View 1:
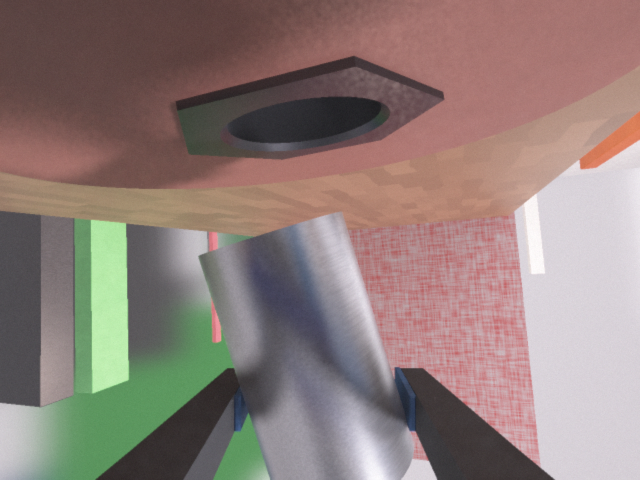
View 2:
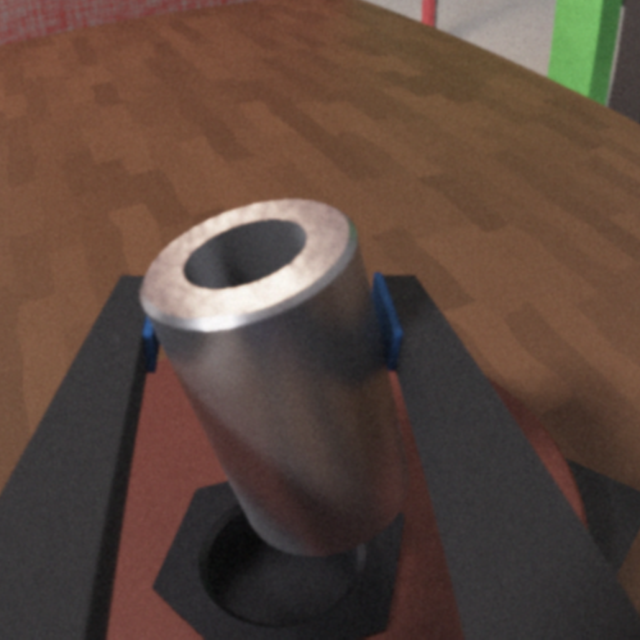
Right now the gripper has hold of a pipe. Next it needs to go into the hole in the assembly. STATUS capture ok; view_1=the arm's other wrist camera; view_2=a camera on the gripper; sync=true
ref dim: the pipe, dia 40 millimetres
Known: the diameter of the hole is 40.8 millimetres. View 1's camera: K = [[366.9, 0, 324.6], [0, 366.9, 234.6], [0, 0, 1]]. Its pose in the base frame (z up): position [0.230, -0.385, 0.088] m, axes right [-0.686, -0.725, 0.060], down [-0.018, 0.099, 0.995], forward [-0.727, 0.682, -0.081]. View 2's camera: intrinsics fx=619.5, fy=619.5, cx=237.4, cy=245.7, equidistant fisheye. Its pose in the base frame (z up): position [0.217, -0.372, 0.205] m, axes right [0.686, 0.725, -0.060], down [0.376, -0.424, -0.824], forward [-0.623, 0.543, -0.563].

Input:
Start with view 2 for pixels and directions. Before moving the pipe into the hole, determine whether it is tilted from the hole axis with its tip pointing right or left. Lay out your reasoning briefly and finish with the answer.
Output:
Tip at (326, 485)
50 mm back along its center line: (269, 324)
If it were straight, that would be at (311, 318)
The difference has a component of 41.6 px left
At about 5.33 px/mm, that's 41.6 / 5.33 = 7.8 mm
Its back end leans asin(7.8 / 50) = 9° that way, so its tip points right
So: Right

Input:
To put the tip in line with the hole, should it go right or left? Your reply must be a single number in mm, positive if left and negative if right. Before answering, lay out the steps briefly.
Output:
Tip at (326, 485), hole at (281, 554)
Gap along the axis ≈ 26.2 mm
Pushed straight in, it lands at (330, 543)
Its miss has a component of 50.6 px right
Scale that way ≈ 3.75 px/mm
Offset = 50.6 / 3.75 = 13.5 mm
So: 13.5

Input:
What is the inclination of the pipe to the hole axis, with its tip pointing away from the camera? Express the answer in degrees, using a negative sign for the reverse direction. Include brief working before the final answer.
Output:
If it were straight, the pipe would be seen about 38° from end-on
It's seen about 40° from end-on
Its back end leans 40 - 38 = 2° farther from the camera, so its tip points closer to the camera
So: -2
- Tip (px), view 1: (271, 233)
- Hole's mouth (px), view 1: (306, 129)
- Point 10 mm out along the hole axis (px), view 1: (311, 166)
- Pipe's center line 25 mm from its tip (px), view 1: (299, 320)
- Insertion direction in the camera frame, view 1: [-0.15, -0.99, -0.01]
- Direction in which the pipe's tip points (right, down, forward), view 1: [-0.30, -0.95, -0.02]
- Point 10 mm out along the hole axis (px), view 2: (277, 534)
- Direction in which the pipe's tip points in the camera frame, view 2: [0.30, 0.84, 0.45]
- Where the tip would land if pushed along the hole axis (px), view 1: (257, 138)
